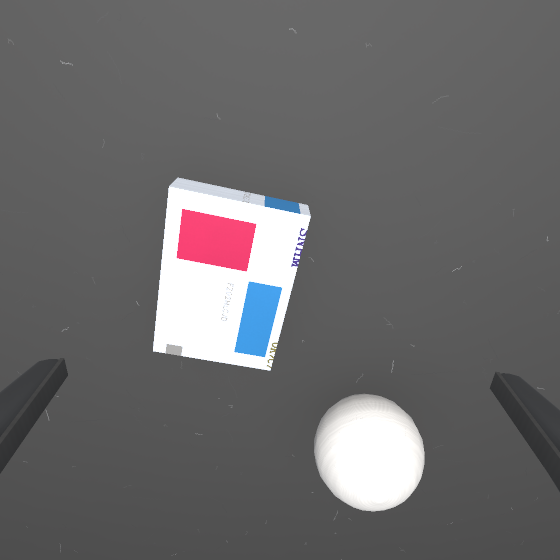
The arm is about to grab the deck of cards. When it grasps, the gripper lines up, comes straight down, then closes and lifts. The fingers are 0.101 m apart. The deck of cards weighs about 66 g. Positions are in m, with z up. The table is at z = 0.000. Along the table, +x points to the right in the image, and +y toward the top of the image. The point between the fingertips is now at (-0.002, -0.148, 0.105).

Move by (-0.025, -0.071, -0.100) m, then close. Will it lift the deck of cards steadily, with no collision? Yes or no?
No

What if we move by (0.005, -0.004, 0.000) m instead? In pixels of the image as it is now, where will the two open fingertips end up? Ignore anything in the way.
(91, 381) and (507, 393)

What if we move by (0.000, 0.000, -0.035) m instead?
(118, 294) and (439, 306)
